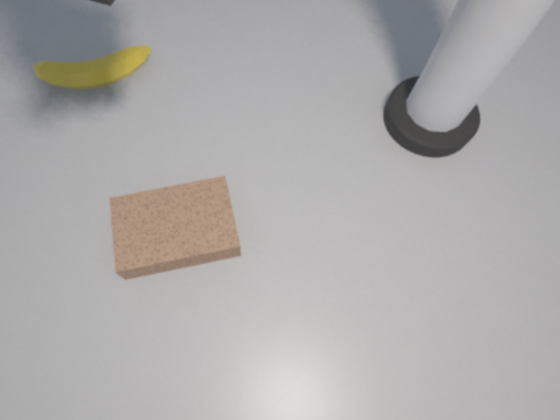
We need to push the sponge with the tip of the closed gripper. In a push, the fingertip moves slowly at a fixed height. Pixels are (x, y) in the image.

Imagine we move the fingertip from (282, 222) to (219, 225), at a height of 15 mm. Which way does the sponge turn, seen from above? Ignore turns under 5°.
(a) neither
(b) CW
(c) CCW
a
